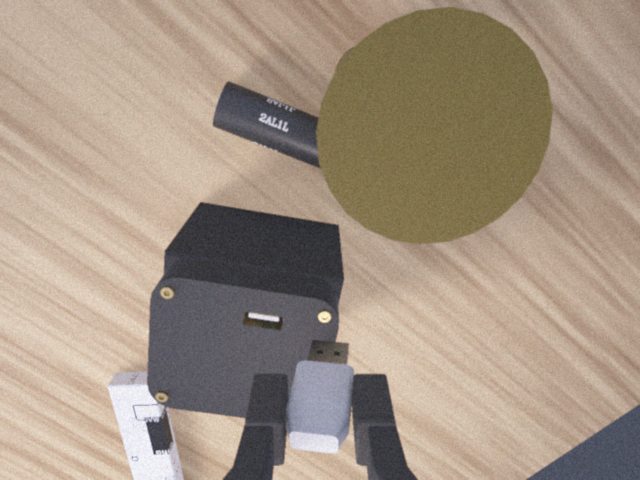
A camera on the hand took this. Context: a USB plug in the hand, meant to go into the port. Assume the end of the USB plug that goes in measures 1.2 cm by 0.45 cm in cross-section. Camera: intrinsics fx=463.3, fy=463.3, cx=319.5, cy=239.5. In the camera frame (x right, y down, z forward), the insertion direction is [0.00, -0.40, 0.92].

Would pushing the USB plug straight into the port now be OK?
Not yet. Tilt the USB plug's tail end 8° right and 6° to the near side, pivoting on its leading end. Twist it 10° clockwise, as seen from its tail end. Move the USB plug 22.3 mm left and 5.8 mm to the near side. Then push it straight in.

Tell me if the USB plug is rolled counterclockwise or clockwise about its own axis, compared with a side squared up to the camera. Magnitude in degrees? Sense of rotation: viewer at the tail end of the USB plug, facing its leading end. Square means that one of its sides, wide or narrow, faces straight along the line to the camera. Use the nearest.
7° counterclockwise
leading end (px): x=330, y=346
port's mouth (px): x=263, y=321
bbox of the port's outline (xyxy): [242, 311, 283, 330]
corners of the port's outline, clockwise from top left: x=244, y=311, x=283, y=317, x=281, y=330, x=242, y=324
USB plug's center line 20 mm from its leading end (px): x=322, y=393
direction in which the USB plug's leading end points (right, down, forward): [0.14, -0.47, 0.87]
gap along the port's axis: 2.8 mm
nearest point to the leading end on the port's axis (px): x=262, y=326
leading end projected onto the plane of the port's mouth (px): x=330, y=340
